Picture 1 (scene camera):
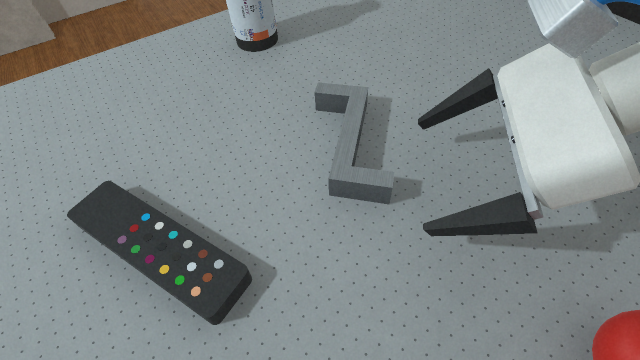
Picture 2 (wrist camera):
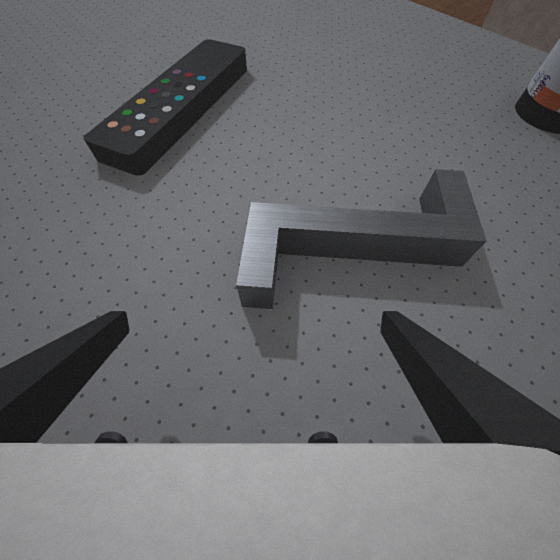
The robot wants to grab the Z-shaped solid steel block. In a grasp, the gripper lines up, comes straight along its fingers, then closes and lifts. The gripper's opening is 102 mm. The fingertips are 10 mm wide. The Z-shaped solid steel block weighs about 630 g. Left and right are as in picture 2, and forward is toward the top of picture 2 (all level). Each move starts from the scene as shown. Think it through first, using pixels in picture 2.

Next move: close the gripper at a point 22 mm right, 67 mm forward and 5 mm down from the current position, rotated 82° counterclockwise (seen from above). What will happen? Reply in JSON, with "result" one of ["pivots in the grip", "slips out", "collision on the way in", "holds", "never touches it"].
Open fingertips: (289, 291) and (310, 145)
Their height above the table: 30 mm
Way in: clear.
Between the pads: nothing. They close 2 mm to the side of it.
Answer: {"result": "never touches it"}

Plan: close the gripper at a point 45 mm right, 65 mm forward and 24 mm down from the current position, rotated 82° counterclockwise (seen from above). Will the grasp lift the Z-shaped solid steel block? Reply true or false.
Open fingertips: (335, 311) and (342, 172)
Their height above the table: 11 mm
Way in: clear.
The fingers overlap it by 27 mm from their tips.
Width at the pads: 18 mm
Once gripped, the pads press on it head-on.
Weight: about 630 g
Center of mass: (358, 235)
The pads can hold that.
Answer: true
